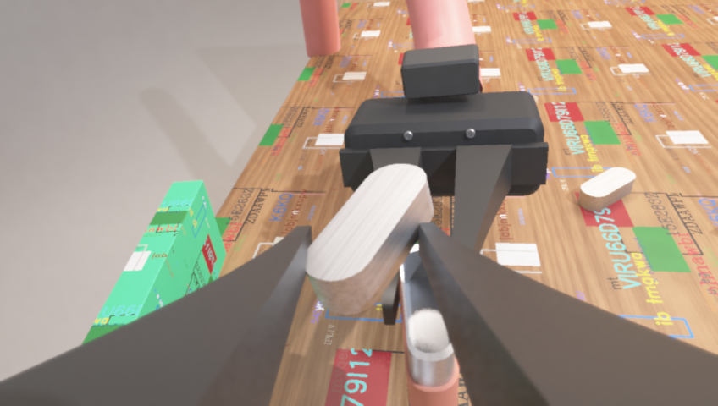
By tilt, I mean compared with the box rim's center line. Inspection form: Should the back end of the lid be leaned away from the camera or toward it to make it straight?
The back end should be leaned 7° toward the camera.
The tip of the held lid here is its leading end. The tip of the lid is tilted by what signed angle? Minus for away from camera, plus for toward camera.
+7°
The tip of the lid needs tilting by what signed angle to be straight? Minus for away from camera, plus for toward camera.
-7°
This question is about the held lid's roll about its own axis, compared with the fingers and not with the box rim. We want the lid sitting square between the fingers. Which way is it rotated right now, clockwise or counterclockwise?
Right now it's rotated clockwise, by 32°.
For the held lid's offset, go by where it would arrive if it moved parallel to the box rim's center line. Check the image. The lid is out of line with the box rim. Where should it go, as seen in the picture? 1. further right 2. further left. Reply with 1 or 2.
1
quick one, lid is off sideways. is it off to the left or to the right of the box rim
to the left
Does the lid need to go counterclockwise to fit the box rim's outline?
Yes
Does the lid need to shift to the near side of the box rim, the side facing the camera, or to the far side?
near
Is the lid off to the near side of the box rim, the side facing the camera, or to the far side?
far
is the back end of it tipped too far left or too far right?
left
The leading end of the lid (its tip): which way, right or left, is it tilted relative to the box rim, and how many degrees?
Right, 8°
